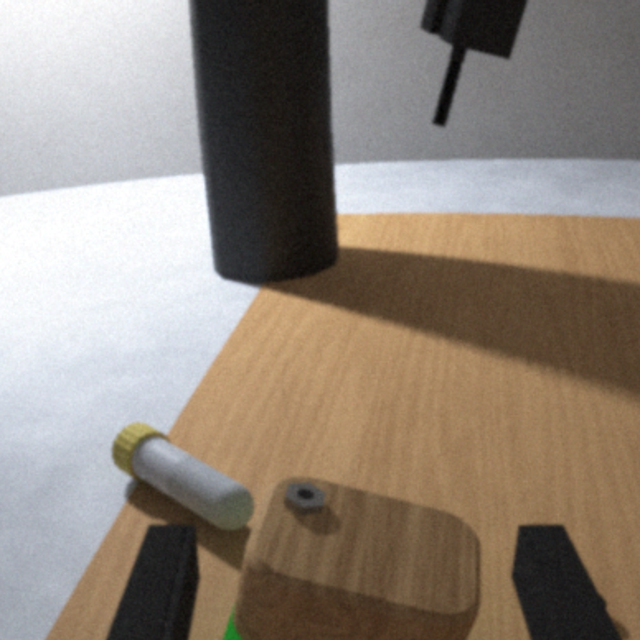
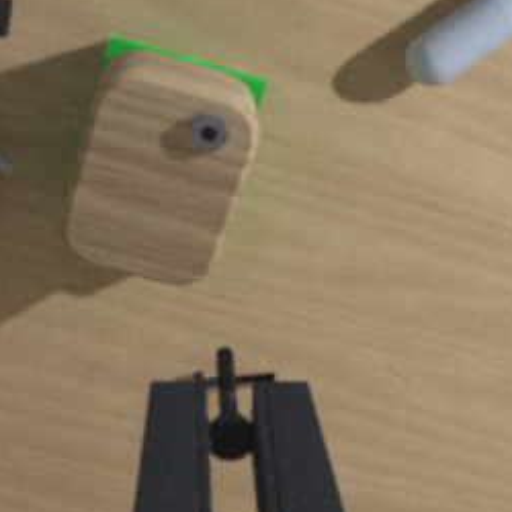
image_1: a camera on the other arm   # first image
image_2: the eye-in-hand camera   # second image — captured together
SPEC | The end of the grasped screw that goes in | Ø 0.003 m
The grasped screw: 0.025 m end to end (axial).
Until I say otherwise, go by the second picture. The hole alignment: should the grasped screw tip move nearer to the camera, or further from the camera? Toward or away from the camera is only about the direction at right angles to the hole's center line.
Nearer

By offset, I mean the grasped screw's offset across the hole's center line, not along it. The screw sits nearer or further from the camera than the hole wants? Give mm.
Further, 8.0 mm.
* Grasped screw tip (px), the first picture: (438, 125)
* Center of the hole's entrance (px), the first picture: (305, 494)
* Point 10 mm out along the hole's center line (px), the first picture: (314, 459)
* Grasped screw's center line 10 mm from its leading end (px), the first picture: (452, 76)
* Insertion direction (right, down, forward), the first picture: [-0.22, 0.80, 0.55]
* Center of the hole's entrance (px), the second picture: (208, 134)
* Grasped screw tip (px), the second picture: (224, 353)
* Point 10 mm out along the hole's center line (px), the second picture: (209, 147)
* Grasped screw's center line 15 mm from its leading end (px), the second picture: (228, 404)
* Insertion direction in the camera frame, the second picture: [-0.04, -0.49, 0.87]
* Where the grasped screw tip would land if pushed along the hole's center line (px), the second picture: (211, 165)
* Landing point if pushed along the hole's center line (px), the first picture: (338, 495)

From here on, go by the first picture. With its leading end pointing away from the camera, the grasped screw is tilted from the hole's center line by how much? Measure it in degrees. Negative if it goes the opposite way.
0
